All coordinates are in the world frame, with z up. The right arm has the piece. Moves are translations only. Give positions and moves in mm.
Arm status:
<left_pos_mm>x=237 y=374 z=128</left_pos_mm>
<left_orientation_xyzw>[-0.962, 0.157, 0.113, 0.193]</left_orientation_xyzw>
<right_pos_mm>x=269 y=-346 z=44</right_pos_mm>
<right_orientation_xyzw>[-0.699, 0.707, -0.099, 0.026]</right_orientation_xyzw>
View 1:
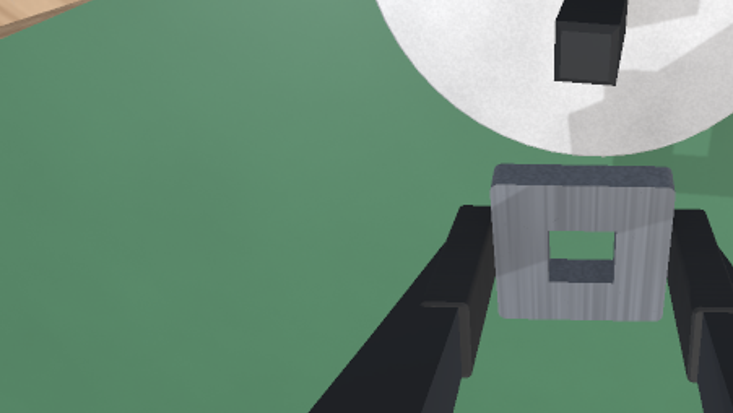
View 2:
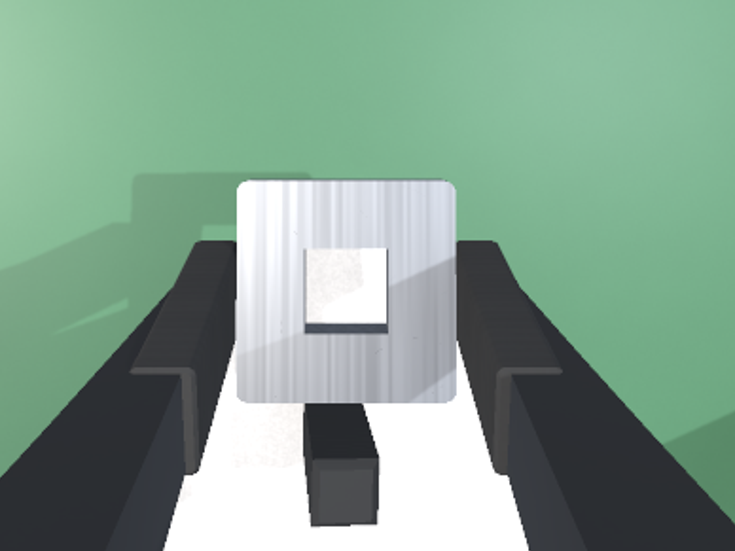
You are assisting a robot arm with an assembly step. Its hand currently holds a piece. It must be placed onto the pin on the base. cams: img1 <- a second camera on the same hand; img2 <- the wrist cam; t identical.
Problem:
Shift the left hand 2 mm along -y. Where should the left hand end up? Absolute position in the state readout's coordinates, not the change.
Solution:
x=237 y=372 z=128
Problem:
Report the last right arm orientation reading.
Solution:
[-0.699, 0.707, -0.099, 0.026]
